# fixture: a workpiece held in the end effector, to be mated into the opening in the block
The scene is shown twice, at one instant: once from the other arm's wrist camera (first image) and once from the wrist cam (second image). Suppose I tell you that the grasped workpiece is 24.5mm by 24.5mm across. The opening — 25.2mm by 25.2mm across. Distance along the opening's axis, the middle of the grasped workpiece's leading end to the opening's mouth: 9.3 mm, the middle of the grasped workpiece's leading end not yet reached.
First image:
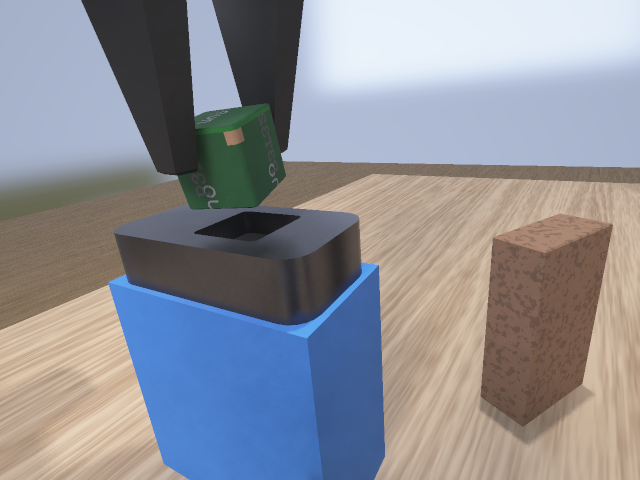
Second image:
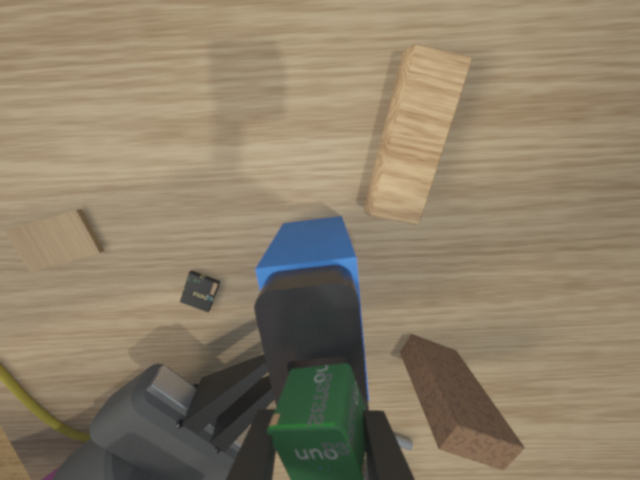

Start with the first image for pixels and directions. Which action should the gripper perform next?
Swing the workpiece's tail end 8° right and 9° to the far side, pivoting on its leading end. Turn it 12° clockwise, as seen from its tail end. Shift the workpiece 1.1 mm right and 6.6 mm to the near side. Then guide it straight in.
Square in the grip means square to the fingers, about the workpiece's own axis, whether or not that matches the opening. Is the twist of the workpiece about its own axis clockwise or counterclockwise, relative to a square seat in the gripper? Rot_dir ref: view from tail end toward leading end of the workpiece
counterclockwise
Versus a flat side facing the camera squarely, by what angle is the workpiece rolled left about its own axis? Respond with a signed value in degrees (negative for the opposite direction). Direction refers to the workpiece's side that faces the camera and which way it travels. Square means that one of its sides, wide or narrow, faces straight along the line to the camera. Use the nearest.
34
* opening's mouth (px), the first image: (248, 224)
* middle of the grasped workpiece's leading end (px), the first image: (240, 191)
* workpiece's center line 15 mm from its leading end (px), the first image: (226, 147)
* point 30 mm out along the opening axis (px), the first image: (233, 126)
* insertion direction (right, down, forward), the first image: [0.08, 0.94, 0.34]
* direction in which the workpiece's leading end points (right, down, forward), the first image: [0.18, 0.85, 0.50]
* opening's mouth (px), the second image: (319, 382)
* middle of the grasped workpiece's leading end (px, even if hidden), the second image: (328, 390)
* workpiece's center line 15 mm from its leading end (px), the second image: (320, 429)
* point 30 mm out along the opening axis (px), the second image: (319, 460)
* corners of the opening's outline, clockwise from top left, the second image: (286, 361), (346, 355), (351, 402), (295, 407)
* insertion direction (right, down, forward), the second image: [0.01, -0.30, 0.95]
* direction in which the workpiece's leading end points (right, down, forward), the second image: [0.20, -0.32, 0.93]
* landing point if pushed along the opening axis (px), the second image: (327, 371)
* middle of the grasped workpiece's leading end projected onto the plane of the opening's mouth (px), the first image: (244, 219)
